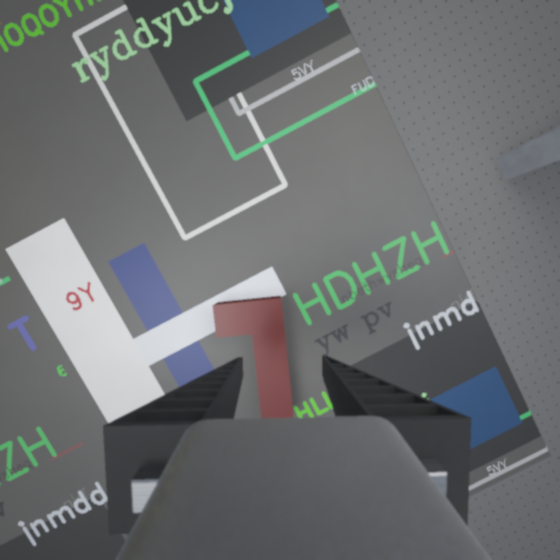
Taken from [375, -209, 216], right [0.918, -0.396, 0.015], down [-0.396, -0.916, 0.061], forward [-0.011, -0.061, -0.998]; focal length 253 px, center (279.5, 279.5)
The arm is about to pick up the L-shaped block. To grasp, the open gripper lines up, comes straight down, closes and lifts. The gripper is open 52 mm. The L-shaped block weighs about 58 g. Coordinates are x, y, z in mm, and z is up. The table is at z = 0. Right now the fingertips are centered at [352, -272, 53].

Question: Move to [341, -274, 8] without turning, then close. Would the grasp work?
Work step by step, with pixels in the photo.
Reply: Open fingertips: [239, 353] and [301, 352]
Their height above the table: 8 mm
Way in: clear.
The fingers overlap it by 11 mm from their tips.
Width at the pads: 26 mm
Once gripped, the pads press on it head-on.
Weight: about 58 g
Center of mass: [263, 350], 6 mm horizontally from the middle of where it's gripped
The pads can hold that.
Answer: Yes.

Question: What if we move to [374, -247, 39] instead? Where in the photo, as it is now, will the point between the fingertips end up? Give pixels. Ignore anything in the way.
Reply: [295, 314]

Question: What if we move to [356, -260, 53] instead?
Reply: [281, 347]

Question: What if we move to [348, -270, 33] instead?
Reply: [275, 356]
